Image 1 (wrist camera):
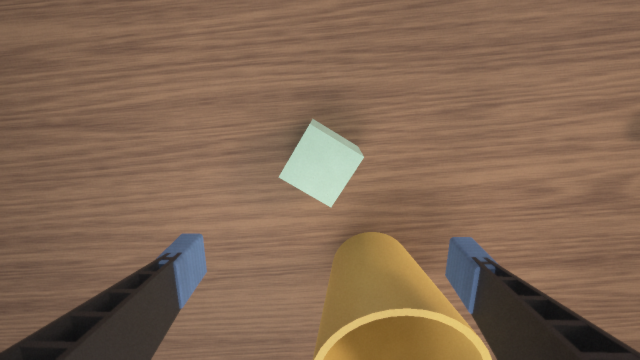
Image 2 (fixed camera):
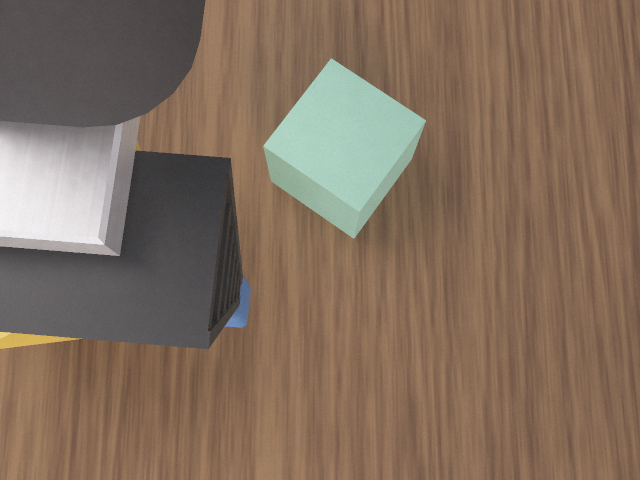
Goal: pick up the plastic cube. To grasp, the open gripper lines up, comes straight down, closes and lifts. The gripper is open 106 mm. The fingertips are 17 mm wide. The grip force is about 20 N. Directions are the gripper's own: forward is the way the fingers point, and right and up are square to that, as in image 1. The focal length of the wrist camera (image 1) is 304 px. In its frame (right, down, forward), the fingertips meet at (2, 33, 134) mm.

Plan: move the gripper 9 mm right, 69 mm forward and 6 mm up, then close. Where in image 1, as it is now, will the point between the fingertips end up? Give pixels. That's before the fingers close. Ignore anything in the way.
(339, 193)

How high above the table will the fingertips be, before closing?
16 mm

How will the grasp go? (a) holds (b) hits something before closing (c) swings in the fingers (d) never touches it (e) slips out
e

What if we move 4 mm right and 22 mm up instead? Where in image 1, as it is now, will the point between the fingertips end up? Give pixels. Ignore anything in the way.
(335, 208)

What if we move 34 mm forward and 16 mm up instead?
(325, 196)
